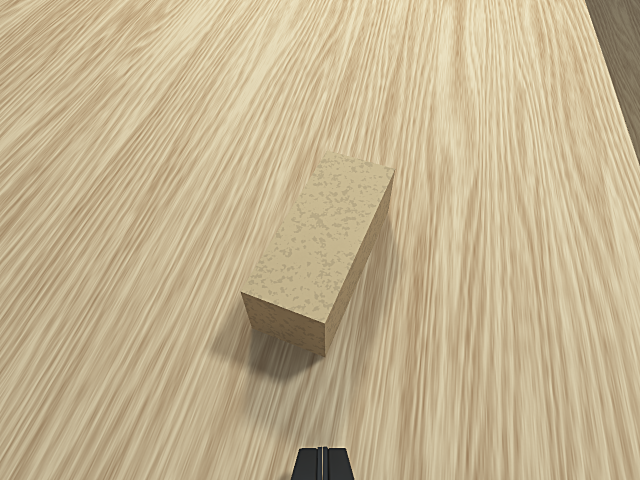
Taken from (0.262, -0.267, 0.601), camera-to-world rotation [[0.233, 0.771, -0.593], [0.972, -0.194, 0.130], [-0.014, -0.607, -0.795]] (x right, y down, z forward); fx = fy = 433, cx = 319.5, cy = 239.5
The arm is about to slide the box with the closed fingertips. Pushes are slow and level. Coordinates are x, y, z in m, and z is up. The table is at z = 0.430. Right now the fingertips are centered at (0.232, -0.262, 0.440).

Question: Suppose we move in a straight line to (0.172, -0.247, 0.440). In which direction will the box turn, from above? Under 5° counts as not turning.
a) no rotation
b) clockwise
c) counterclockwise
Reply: a

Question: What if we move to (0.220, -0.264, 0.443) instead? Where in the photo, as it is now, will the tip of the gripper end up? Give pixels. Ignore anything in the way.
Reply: (308, 420)

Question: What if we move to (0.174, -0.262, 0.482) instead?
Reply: (281, 251)
